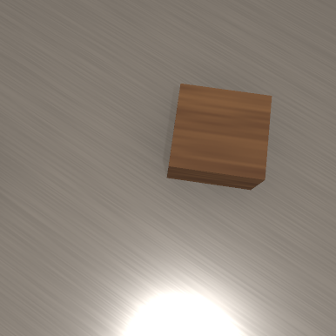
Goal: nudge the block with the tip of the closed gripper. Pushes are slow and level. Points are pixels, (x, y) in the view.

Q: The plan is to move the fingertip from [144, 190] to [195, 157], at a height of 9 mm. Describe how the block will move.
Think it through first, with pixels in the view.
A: In the view, it goes mostly right.
The center of mass is at [216, 138].
The push's line passes through the center of mass.
Pushing right, through the center of mass, slides it with almost no turn.
Answer: It slides along with almost no turn.
